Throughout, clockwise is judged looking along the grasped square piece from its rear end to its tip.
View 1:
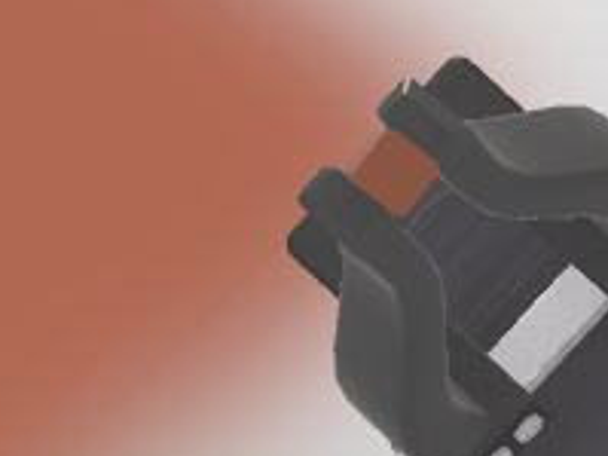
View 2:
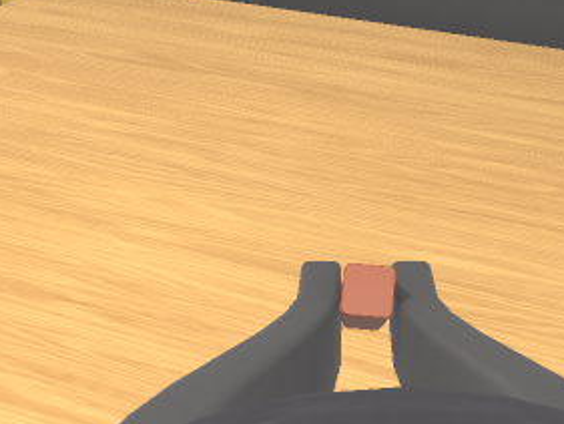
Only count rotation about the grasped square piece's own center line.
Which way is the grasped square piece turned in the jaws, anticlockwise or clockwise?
Clockwise
